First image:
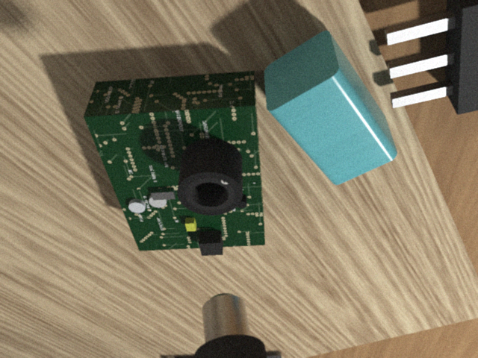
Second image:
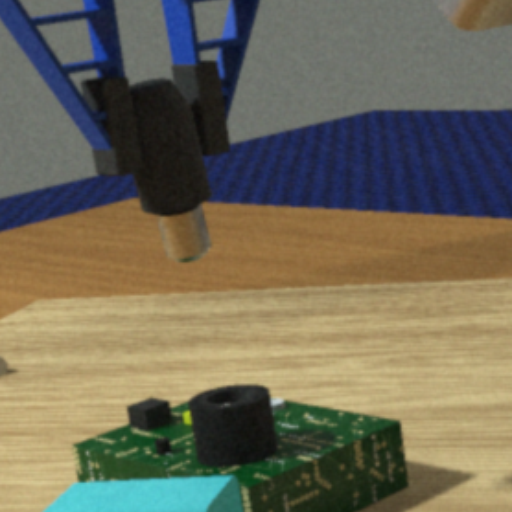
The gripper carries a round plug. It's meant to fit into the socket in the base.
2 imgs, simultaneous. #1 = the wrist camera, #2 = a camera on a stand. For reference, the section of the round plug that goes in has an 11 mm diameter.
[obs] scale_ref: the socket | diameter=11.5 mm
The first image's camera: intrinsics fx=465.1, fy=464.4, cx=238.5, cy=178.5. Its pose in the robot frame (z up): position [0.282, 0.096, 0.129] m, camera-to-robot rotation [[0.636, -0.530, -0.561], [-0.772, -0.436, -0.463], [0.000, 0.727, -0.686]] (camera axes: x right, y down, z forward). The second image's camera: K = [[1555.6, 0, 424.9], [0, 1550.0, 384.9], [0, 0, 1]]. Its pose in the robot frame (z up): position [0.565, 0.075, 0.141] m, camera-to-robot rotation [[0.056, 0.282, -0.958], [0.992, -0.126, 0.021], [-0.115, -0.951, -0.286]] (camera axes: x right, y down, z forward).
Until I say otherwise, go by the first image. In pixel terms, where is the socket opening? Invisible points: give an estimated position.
(210, 194)

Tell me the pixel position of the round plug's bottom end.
(222, 301)

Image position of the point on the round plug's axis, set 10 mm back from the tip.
(227, 337)

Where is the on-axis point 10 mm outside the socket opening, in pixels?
(208, 220)

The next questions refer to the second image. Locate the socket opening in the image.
(228, 396)

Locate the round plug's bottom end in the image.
(190, 256)

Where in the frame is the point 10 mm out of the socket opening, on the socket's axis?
(222, 358)

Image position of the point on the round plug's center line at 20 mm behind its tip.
(170, 177)

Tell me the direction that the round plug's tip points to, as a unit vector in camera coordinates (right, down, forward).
[0.17, 0.89, 0.42]

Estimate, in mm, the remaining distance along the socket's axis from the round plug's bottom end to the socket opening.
37.1 mm

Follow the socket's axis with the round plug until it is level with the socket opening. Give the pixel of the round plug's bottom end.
(214, 402)

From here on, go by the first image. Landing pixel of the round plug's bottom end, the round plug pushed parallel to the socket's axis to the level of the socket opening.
(225, 193)

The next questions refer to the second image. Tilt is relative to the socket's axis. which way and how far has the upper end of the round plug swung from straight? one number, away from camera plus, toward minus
-8°

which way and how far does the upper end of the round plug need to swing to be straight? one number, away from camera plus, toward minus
+8°

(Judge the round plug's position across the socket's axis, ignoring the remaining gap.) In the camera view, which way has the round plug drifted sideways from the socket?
To the left

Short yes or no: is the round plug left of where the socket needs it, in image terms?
Yes

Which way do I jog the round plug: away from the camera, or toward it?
away

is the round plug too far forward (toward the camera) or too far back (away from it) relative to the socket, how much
too far forward, 3.3 mm

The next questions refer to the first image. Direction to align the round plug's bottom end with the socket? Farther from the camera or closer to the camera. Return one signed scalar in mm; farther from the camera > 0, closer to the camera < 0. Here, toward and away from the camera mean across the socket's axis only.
1.0

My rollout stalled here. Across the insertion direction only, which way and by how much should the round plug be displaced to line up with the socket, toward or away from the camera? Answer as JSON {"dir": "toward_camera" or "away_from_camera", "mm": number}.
{"dir": "away_from_camera", "mm": 1.0}

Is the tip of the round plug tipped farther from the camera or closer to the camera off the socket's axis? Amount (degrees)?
5° farther

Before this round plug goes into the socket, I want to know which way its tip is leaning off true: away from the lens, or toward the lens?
Away from the lens
